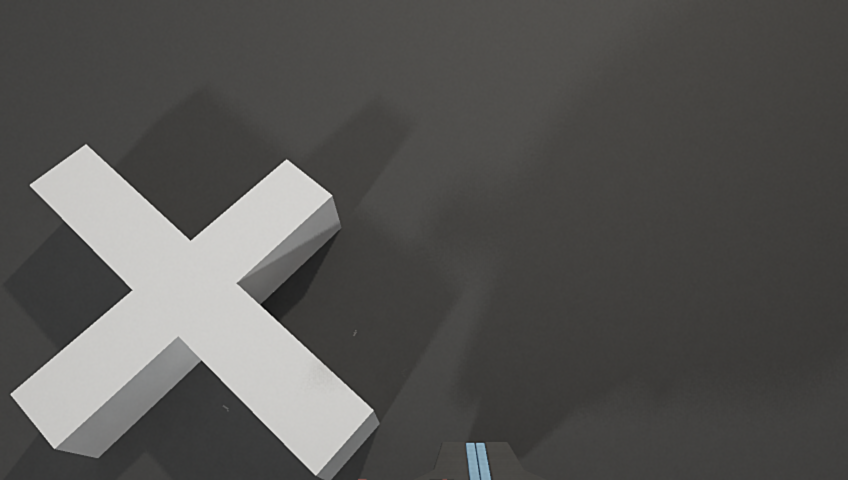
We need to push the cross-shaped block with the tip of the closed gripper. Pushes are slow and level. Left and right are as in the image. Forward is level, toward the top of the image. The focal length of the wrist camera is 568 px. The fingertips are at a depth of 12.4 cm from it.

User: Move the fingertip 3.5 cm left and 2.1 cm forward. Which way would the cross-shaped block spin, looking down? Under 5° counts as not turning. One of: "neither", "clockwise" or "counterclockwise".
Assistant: neither
